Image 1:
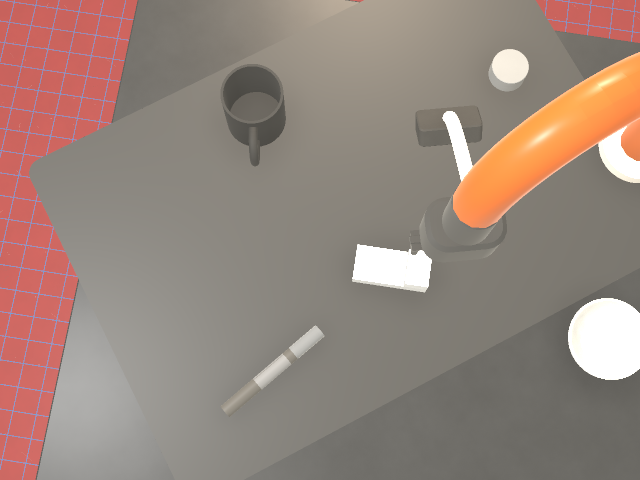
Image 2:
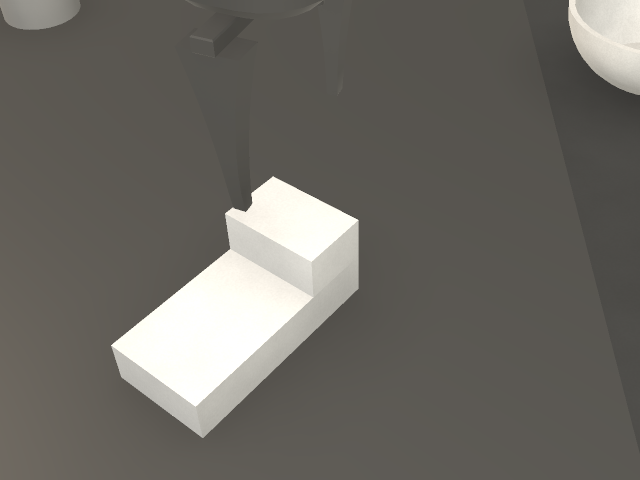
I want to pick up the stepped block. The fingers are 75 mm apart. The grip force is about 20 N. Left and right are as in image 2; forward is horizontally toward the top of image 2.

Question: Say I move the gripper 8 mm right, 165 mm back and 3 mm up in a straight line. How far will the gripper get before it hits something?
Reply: All the way
